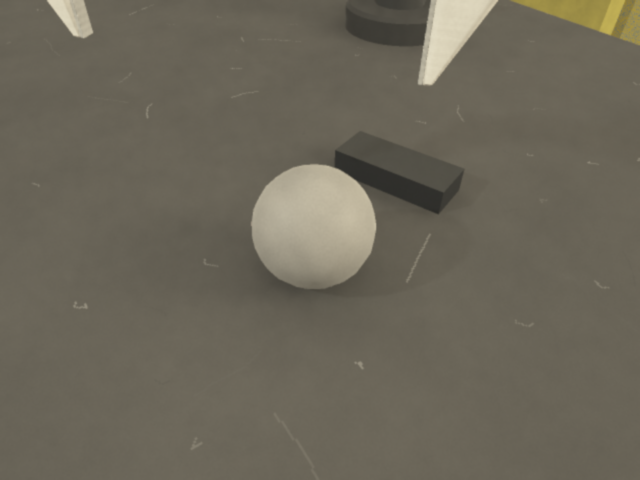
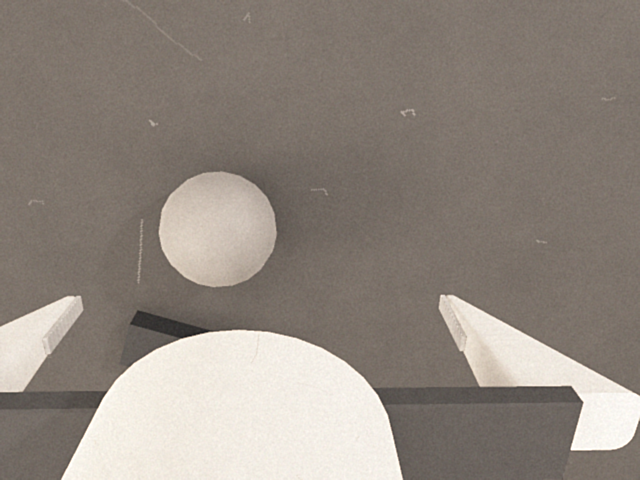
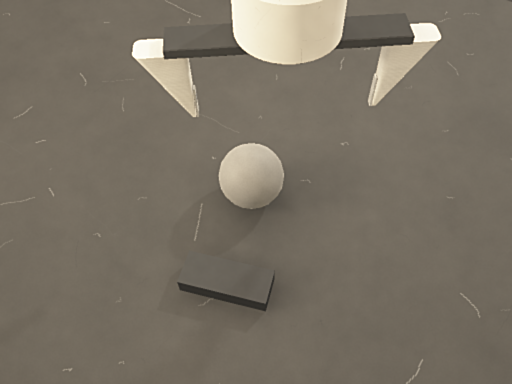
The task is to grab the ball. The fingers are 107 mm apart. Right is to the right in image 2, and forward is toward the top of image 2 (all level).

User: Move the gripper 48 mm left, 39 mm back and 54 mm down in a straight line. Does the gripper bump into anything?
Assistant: No
